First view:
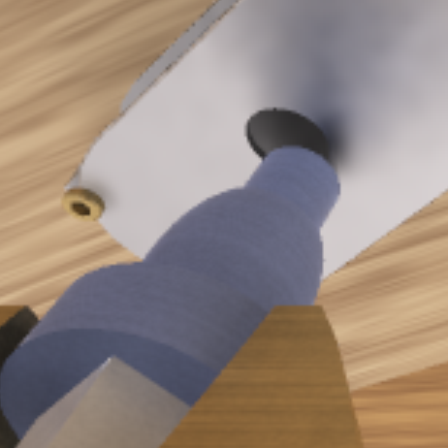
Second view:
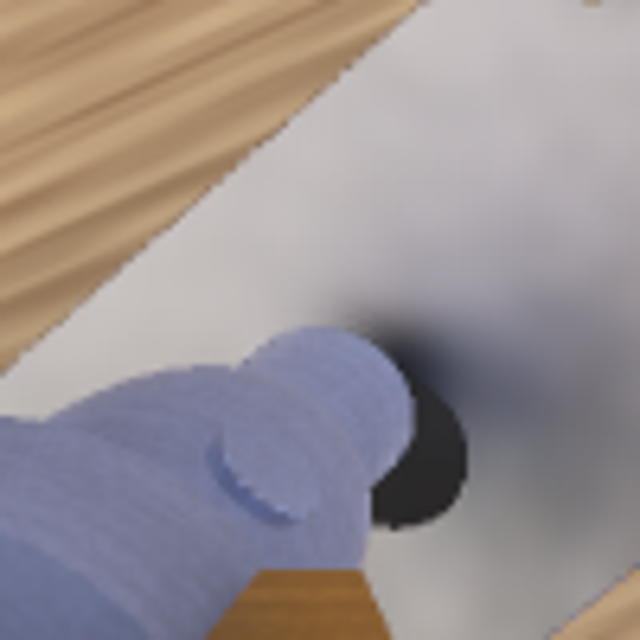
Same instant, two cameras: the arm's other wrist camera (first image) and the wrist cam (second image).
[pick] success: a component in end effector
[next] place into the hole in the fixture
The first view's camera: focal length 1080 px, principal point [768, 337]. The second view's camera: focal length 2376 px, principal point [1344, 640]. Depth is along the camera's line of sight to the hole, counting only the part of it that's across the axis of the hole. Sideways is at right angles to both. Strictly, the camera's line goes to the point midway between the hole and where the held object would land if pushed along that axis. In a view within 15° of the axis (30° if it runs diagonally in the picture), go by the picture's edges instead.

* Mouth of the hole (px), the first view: [287, 141]
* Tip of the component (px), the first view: [301, 178]
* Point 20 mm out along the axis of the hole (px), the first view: [246, 224]
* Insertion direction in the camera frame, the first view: [0.00, -0.73, 0.68]
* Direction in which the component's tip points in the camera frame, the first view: [0.01, -0.64, 0.77]
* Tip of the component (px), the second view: [333, 402]
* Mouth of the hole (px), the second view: [385, 450]
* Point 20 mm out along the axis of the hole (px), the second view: [274, 516]
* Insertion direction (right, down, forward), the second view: [0.00, -0.31, 0.95]
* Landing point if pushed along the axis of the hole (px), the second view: [353, 391]
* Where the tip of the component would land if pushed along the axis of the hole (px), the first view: [308, 164]

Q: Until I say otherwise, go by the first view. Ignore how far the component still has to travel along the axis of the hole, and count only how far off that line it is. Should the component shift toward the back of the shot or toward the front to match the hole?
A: Toward the front

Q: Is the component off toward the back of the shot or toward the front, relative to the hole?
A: Toward the back

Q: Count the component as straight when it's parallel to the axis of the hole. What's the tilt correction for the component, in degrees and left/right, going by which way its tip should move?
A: 5° left

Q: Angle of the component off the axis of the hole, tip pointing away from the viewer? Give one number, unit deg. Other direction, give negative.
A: 6

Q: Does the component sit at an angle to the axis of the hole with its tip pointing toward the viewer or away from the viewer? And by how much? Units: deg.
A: 6° away
